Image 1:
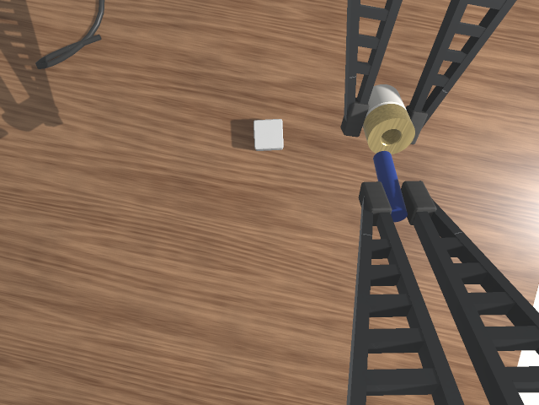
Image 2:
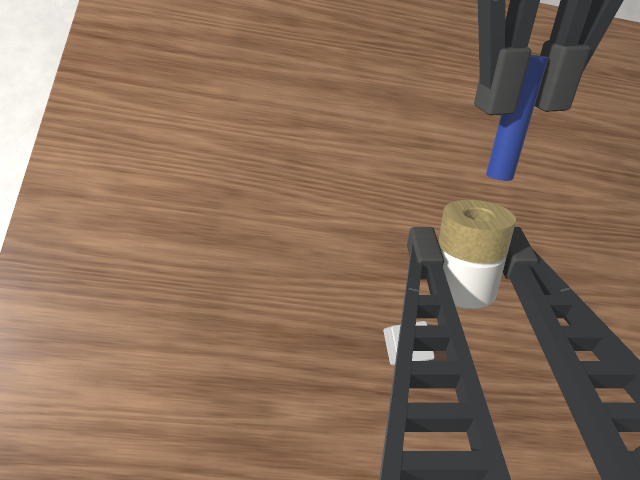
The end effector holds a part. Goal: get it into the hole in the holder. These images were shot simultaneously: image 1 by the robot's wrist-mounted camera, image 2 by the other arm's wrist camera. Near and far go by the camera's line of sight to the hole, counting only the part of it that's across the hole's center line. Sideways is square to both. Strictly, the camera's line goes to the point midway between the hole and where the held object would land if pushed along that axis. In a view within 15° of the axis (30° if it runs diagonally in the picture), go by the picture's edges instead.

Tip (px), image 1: [382, 157]
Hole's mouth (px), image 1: [391, 137]
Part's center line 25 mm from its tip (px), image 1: [394, 206]
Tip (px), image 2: [499, 176]
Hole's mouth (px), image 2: [479, 213]
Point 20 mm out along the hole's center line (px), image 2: [494, 139]
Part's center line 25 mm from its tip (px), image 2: [527, 73]
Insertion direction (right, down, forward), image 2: [0.00, 0.87, 0.50]
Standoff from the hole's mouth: 9 mm
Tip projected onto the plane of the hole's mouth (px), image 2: [492, 209]
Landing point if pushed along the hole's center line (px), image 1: [377, 142]
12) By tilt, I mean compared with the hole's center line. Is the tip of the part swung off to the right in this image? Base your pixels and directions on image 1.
Yes.
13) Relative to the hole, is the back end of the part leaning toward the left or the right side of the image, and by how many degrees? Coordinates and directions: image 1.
Toward the left side, 3 degrees
